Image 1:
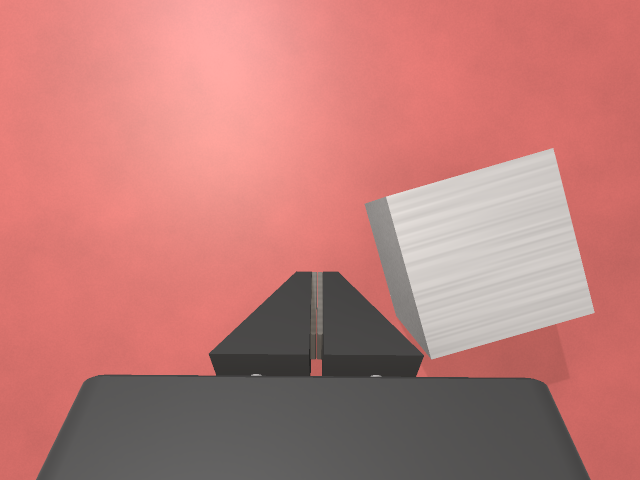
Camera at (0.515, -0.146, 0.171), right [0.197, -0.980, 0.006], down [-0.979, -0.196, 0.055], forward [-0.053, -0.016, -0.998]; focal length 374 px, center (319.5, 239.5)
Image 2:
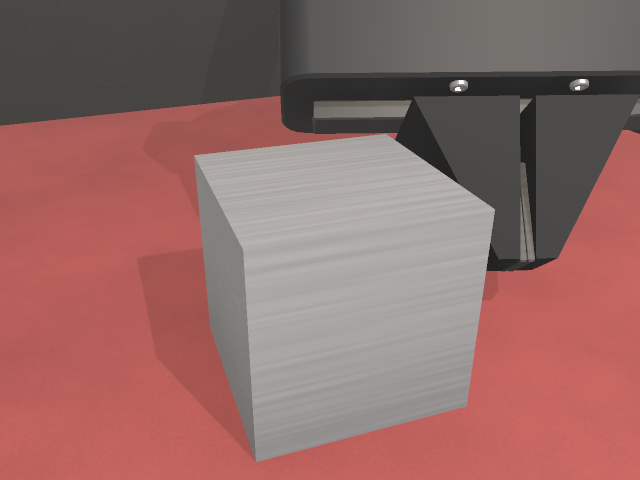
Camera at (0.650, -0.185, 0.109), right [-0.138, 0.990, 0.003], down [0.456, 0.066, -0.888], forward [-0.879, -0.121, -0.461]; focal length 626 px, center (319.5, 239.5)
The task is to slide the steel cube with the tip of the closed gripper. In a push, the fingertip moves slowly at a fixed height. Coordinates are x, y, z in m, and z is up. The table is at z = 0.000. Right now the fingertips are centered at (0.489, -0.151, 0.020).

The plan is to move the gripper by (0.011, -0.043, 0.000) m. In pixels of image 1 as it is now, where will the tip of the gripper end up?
(426, 281)

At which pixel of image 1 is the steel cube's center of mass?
(459, 248)

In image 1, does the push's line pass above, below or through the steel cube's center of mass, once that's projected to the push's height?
Below it

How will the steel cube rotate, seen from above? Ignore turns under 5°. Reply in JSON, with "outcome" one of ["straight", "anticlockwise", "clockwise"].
{"outcome": "anticlockwise"}

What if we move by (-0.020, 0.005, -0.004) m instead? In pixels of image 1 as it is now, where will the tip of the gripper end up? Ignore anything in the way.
(297, 327)
